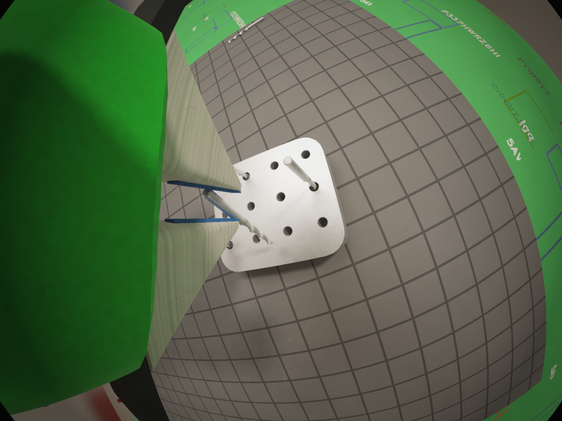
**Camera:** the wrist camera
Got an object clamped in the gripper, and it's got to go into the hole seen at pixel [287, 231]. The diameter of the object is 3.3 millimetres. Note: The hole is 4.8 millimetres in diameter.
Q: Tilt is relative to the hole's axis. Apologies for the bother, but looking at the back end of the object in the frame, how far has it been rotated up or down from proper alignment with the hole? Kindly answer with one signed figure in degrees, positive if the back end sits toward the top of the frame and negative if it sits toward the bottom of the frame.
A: +18°

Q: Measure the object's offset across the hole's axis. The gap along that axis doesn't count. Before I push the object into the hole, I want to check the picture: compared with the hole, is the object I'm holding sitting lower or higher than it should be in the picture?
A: lower

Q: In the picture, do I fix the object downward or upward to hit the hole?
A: Fix it upward in the picture.

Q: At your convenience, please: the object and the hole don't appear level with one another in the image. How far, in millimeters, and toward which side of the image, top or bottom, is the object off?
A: Toward the bottom, 6.4 mm

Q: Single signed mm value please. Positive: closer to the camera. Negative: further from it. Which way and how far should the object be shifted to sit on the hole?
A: 5.5

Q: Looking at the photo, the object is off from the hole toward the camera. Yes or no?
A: No
